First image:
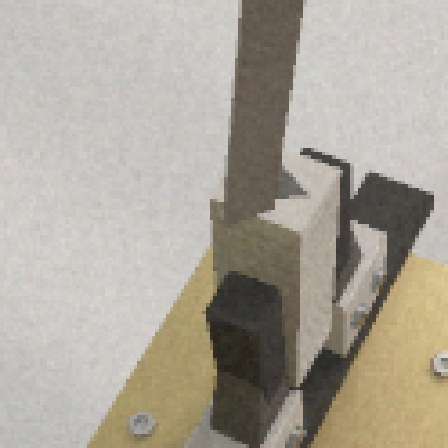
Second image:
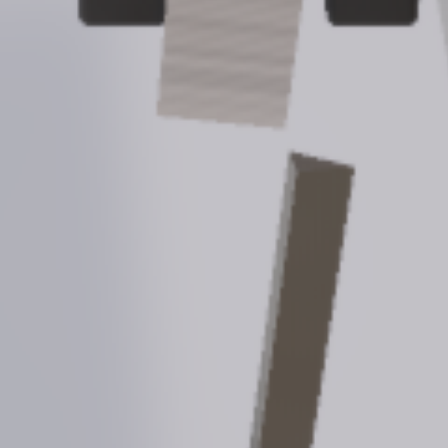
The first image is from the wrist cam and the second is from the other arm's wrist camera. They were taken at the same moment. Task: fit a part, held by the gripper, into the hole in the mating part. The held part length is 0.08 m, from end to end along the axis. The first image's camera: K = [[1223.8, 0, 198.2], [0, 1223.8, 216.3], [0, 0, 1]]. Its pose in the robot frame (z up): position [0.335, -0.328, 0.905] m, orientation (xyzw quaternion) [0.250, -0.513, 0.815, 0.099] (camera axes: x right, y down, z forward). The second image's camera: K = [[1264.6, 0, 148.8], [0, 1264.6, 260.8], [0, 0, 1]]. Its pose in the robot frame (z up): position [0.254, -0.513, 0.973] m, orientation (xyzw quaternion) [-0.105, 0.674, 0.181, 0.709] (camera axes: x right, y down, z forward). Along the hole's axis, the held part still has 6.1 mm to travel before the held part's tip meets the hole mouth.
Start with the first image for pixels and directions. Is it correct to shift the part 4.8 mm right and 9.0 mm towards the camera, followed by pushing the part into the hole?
No. That move goes the wrong way. Swing the part's tail end 5° left and 3° away from the camera, pivoting on its tip. Twist it 26° clockwise, as seen from its tail end. Shift the part 4.8 mm right and 9.0 mm away from the camera. Then push it straight in.
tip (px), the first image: (240, 206)
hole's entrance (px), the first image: (275, 183)
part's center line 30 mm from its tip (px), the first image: (258, 45)
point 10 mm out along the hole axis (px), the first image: (274, 134)
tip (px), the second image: (313, 163)
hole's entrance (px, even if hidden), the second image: (222, 98)
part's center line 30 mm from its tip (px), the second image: (277, 416)
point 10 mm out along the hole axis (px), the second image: (212, 187)
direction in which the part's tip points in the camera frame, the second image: [0.09, -0.93, -0.37]
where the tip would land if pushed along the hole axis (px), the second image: (321, 108)
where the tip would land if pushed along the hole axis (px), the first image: (241, 235)

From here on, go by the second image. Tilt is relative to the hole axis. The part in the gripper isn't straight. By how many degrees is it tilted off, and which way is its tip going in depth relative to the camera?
6°, tip away from the camera
